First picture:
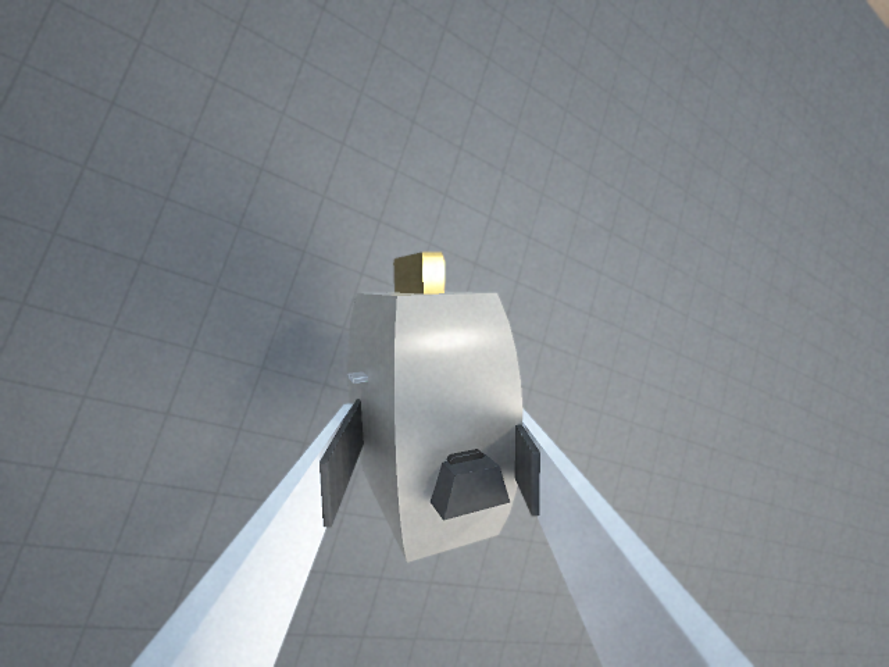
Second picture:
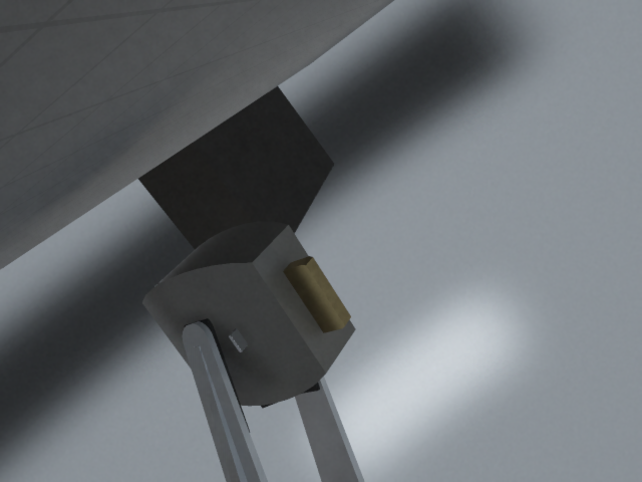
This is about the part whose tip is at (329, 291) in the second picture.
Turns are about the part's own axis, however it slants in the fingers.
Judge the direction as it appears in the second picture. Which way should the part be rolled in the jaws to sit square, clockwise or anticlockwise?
Clockwise
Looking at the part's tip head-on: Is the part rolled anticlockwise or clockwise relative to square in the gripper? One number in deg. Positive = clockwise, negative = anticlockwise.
-20
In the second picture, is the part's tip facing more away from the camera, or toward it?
Toward
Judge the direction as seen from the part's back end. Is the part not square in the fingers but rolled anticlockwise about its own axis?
No
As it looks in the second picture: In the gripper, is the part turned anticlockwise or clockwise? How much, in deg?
Anticlockwise, 20°
